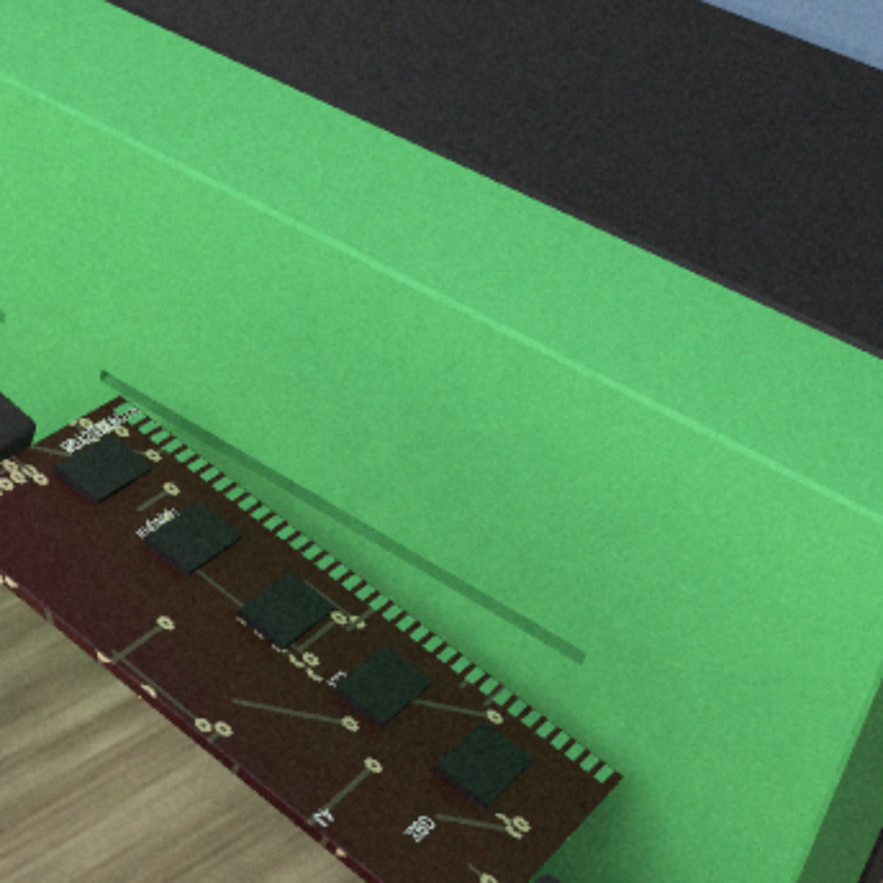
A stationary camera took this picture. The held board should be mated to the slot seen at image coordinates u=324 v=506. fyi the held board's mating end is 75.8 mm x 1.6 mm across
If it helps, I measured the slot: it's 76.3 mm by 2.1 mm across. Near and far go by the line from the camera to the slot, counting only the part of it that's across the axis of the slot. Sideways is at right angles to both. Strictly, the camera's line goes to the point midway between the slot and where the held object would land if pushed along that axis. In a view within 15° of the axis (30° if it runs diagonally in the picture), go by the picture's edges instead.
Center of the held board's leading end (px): (356, 579)
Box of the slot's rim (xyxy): [106, 372, 578, 661]
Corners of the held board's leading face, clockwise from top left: (130, 401), (612, 766), (605, 775), (125, 411)
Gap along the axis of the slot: 11.3 mm
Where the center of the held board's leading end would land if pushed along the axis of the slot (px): (411, 539)
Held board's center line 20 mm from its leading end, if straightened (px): (253, 655)
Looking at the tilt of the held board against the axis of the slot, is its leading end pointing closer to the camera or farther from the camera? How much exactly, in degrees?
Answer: 14 deg farther
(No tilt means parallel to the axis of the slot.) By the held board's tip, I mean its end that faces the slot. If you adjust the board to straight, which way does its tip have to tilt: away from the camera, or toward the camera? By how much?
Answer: Toward the camera, 14 degrees
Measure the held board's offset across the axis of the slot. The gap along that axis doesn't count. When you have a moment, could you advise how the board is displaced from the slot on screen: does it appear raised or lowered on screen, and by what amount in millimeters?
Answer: Lowered, 9.7 mm
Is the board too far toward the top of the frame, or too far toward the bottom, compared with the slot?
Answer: Too far toward the bottom
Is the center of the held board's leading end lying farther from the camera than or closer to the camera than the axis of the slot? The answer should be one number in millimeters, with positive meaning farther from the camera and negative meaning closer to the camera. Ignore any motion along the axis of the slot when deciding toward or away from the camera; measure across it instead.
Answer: -8.9
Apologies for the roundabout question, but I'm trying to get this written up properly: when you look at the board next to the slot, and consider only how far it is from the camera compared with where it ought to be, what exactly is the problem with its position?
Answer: It's too close to the camera
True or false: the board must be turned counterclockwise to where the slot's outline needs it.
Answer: True
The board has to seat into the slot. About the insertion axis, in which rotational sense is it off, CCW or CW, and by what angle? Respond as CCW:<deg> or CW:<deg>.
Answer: CW:13
